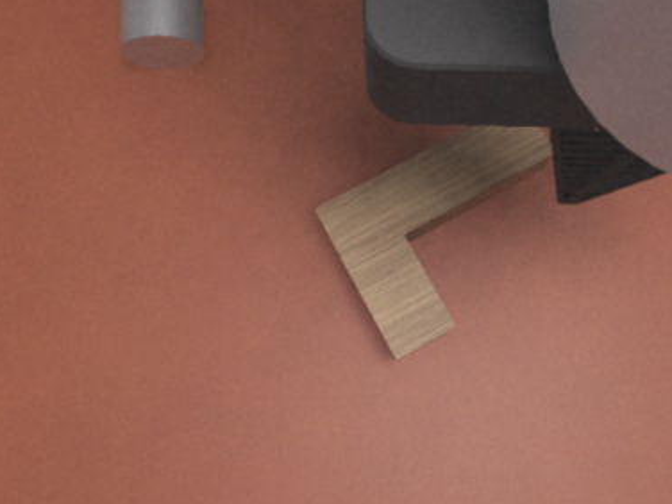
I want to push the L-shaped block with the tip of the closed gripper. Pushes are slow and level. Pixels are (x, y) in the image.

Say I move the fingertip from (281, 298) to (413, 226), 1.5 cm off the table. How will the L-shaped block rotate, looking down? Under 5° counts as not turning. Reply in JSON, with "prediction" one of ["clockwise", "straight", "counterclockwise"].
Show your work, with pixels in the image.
In the image, it goes mostly right.
The center of mass is at (424, 221).
The push's line passes through the center of mass.
Pushing right, through the center of mass, slides it with almost no turn.
Answer: {"prediction": "straight"}
